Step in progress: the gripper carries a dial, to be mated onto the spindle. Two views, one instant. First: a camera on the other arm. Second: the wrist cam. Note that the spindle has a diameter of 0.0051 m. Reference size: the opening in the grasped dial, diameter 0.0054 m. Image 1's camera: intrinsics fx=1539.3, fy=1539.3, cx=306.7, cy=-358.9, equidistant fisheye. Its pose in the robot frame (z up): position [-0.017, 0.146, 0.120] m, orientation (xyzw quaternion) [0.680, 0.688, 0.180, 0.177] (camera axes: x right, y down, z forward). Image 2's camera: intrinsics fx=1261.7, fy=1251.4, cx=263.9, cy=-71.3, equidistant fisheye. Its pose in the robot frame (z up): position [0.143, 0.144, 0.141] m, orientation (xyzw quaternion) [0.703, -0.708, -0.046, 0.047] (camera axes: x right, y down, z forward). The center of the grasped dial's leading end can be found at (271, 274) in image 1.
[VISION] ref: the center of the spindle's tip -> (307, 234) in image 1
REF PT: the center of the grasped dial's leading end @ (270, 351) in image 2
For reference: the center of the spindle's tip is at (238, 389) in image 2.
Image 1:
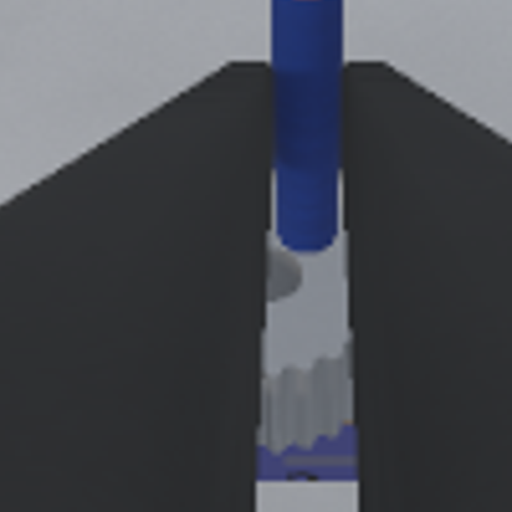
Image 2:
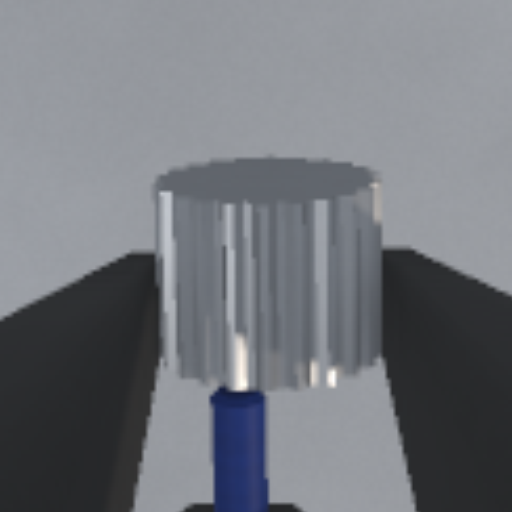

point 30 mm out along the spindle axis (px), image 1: (307, 399)
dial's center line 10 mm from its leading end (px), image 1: (273, 328)
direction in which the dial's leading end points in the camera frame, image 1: [0.00, -0.81, -0.59]
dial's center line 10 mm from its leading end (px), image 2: (268, 246)
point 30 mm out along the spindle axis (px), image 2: (230, 72)
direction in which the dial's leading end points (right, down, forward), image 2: [0.02, 1.00, 0.02]
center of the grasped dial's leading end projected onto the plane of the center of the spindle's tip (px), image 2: (271, 394)
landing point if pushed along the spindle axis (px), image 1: (270, 246)
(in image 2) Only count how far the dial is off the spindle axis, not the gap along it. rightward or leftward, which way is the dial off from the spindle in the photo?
rightward
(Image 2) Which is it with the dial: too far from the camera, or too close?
Too close to the camera, 1 mm.
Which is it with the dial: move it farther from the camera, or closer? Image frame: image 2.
Move it farther from the camera, 1 mm.
